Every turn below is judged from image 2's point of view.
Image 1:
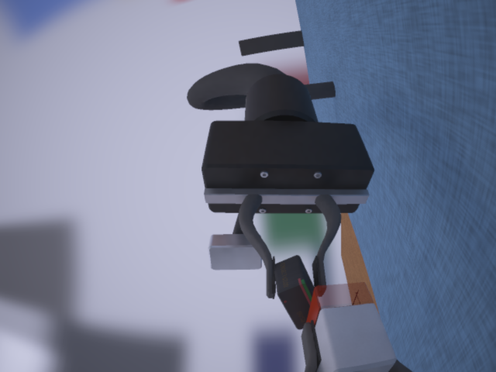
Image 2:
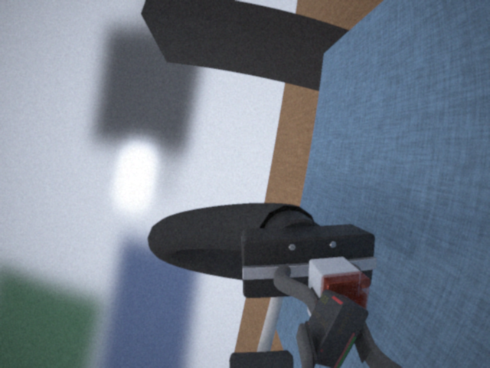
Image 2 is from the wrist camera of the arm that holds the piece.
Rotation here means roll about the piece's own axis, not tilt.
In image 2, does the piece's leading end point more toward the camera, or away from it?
away

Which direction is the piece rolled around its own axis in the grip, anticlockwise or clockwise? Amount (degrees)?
26° clockwise

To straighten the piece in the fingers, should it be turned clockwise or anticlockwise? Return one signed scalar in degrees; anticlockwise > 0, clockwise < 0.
+26

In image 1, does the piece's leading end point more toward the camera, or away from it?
toward
